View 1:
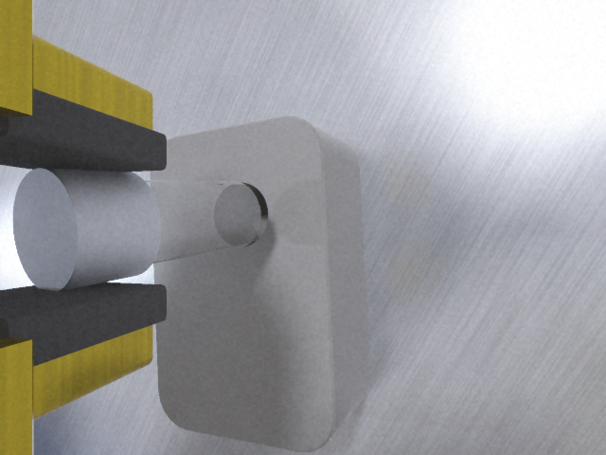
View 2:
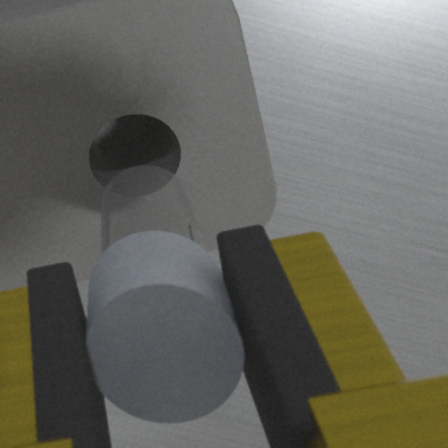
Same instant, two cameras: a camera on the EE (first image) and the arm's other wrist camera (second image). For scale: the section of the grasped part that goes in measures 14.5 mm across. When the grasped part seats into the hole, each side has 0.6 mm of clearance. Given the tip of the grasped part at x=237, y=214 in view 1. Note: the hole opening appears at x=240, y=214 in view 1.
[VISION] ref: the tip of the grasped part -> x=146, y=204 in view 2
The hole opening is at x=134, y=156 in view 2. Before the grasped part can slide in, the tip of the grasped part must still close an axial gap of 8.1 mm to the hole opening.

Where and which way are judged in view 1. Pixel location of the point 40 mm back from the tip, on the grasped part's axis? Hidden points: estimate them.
x=48, y=230
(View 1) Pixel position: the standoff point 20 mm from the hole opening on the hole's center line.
x=183, y=212
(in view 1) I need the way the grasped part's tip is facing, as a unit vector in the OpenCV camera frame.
[0.54, -0.08, 0.84]
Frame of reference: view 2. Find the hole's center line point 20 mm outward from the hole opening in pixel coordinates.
x=154, y=217
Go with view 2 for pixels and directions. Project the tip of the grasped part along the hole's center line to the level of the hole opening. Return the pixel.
x=138, y=180
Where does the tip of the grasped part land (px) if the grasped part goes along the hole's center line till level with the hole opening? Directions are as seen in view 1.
x=257, y=215
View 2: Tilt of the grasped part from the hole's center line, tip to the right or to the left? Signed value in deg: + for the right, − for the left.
+4.1
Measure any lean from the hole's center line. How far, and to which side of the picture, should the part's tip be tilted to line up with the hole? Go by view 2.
4.1° to the left
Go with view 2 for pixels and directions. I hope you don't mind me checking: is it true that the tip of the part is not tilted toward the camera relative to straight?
Yes
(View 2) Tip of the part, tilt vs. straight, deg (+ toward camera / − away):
-7.6°
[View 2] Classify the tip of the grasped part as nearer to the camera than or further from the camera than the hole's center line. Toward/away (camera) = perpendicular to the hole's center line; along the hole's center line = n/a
Further
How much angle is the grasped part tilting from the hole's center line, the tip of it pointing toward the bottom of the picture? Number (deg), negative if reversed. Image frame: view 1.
-5.1
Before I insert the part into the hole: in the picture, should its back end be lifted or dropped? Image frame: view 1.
Lifted
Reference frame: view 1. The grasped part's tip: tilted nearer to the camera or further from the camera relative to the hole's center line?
Nearer
